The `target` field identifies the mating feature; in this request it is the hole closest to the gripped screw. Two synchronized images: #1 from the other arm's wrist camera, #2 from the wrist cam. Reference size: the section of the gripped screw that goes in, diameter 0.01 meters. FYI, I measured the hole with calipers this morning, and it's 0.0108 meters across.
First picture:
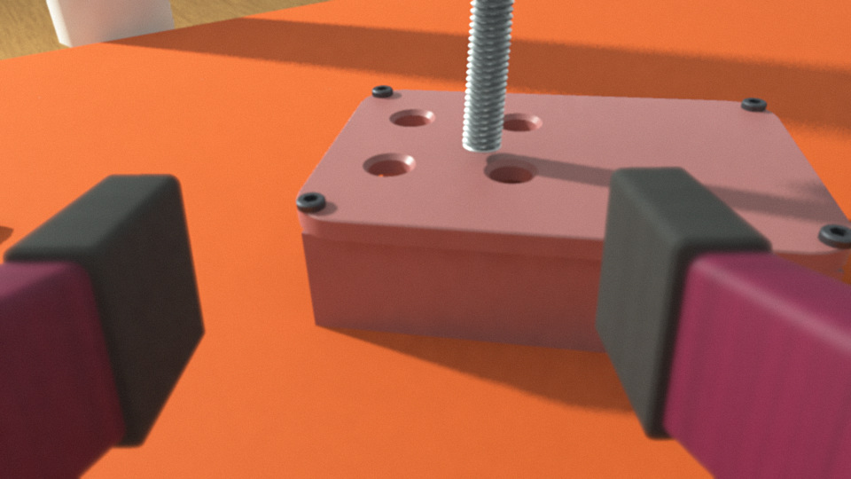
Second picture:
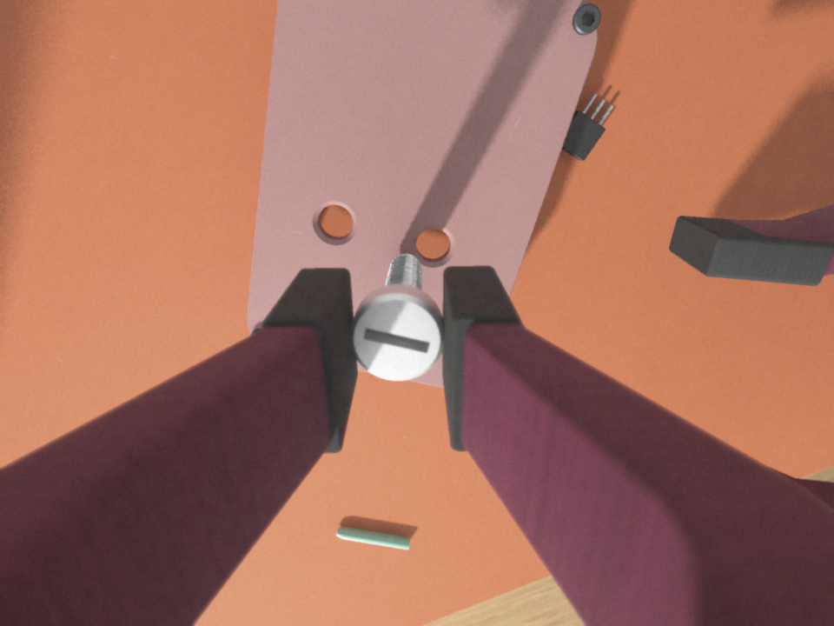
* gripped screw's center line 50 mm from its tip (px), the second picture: [397, 333]
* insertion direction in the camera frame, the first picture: [0.03, 0.84, 0.54]
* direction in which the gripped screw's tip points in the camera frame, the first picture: [-0.03, 0.85, 0.52]
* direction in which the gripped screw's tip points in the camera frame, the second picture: [0.01, -0.35, 0.94]
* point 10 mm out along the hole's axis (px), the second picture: [434, 256]
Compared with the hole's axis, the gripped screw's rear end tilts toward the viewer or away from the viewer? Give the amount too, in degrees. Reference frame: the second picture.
toward, 3°
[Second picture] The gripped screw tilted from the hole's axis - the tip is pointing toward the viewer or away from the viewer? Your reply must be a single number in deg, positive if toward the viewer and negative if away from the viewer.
-3
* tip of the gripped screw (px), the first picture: [481, 146]
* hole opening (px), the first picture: [510, 171]
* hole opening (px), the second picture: [433, 246]
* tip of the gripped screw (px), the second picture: [405, 268]
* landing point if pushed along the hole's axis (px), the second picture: [406, 265]
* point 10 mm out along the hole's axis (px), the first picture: [512, 133]
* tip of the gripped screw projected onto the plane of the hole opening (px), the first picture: [481, 157]
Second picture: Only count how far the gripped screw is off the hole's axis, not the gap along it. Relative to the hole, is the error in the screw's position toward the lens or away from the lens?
Away from the lens
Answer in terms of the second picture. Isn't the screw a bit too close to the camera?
No
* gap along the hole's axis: 0.0031 m
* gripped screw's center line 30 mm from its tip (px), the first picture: [490, 26]
